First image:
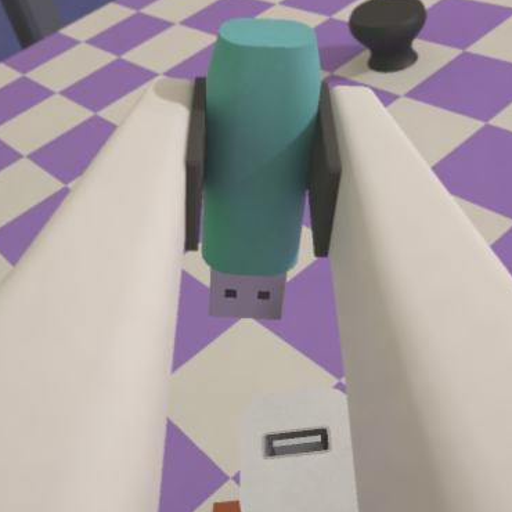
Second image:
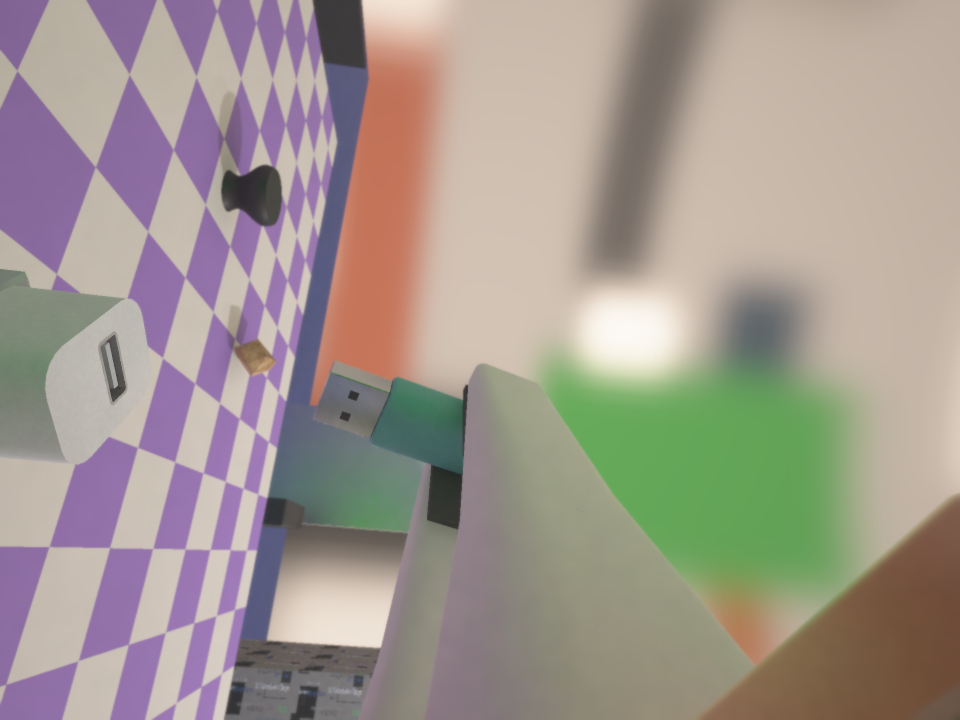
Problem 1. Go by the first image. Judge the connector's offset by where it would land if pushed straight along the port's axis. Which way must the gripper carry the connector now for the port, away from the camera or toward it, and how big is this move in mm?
Away from the camera, 1.1 mm.
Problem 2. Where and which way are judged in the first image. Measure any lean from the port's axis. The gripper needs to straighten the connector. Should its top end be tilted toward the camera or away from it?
away
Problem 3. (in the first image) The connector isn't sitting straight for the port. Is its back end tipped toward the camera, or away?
Toward
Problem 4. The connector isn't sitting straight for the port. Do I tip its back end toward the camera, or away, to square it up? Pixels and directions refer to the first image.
Away
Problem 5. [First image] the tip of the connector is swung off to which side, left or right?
left
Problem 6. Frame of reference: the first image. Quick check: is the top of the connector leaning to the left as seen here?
No.
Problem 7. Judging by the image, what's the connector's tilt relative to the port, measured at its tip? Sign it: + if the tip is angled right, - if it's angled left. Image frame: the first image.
-16°
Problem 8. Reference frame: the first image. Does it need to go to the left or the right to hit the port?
right
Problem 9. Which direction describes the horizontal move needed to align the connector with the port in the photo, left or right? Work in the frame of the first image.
Right
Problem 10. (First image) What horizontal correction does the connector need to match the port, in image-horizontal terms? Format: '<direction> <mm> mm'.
right 1.4 mm
